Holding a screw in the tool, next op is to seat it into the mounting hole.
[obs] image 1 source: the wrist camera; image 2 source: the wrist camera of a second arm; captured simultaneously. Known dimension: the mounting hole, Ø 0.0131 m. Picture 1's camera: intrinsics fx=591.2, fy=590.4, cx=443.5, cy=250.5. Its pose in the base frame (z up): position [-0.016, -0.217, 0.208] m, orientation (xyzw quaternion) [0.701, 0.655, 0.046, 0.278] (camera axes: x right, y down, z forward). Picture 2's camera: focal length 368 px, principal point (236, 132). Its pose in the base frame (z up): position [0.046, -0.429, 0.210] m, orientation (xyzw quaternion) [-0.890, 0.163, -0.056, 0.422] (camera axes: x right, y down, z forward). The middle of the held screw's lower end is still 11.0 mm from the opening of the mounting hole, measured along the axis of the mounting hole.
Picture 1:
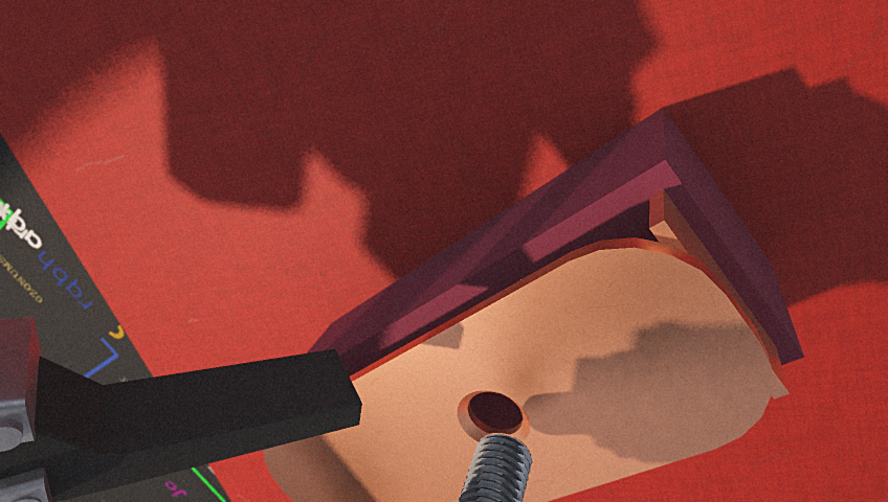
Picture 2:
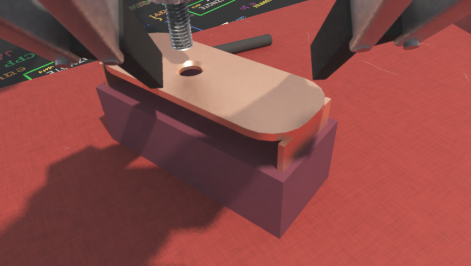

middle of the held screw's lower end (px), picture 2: (182, 46)
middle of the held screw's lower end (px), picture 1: (504, 452)
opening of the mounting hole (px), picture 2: (190, 68)
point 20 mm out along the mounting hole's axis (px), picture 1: (469, 489)
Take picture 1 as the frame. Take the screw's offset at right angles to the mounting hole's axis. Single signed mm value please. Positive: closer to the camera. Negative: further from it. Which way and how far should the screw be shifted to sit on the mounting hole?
-3
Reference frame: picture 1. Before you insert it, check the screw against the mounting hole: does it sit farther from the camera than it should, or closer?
Closer
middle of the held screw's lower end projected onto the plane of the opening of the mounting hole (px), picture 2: (185, 64)
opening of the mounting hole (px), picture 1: (492, 420)
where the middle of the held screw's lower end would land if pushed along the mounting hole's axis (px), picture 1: (515, 416)
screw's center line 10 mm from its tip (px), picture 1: (493, 490)
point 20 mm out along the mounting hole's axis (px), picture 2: (185, 34)
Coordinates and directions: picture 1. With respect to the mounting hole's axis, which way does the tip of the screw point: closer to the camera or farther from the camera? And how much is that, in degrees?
0.0°
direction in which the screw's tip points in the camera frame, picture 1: [0.30, -0.45, 0.84]
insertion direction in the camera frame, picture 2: [0.04, 0.77, 0.64]
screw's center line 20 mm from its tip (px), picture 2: (177, 10)
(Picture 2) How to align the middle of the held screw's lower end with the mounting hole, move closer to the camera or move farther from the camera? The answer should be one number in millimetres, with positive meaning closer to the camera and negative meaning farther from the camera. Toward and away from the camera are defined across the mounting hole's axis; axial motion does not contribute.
5
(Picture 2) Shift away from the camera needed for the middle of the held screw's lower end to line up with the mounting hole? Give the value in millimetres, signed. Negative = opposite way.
-5
